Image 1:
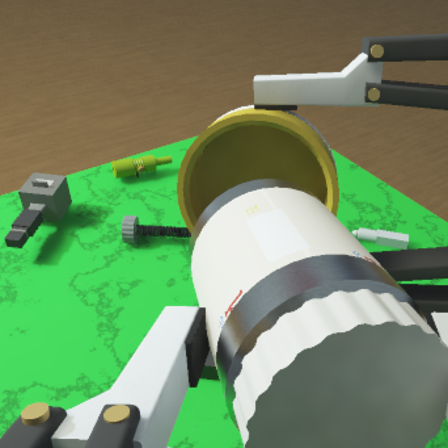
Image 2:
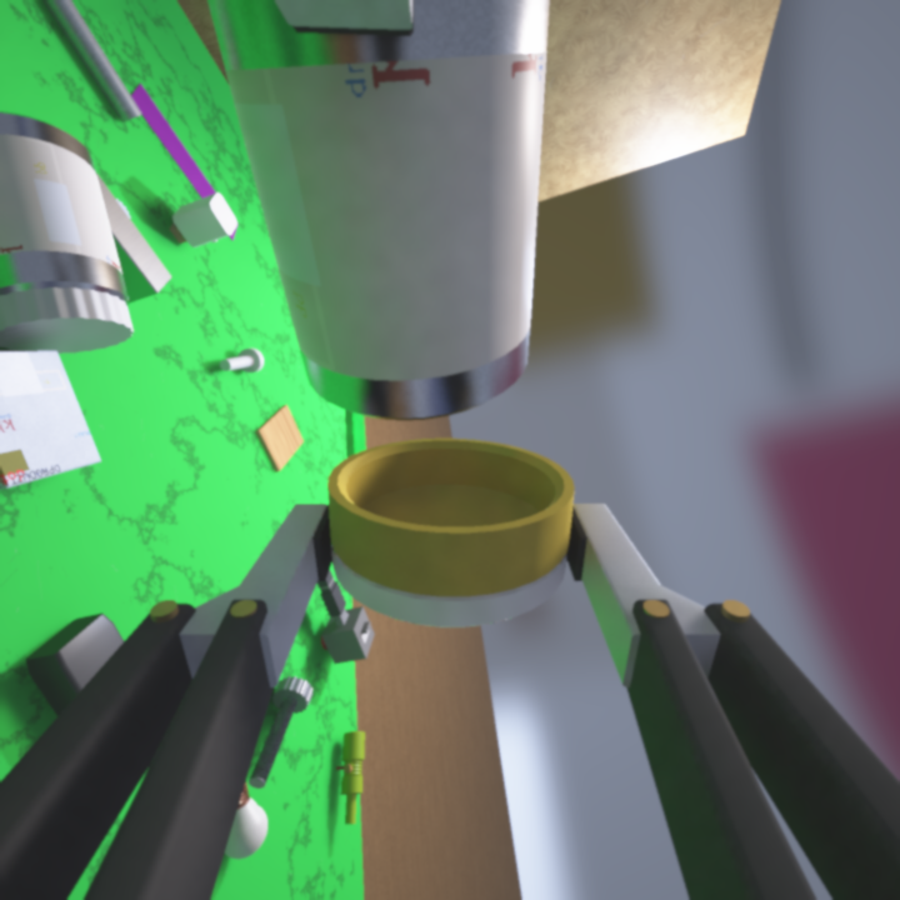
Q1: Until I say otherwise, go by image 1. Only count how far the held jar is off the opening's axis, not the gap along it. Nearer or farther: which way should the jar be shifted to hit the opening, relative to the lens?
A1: Nearer
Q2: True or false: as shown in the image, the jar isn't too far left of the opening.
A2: True
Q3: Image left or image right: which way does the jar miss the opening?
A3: Image right
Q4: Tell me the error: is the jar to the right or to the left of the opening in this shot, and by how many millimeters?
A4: To the right, 7.1 millimeters
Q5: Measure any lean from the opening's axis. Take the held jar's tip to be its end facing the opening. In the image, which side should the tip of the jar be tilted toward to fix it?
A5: Right
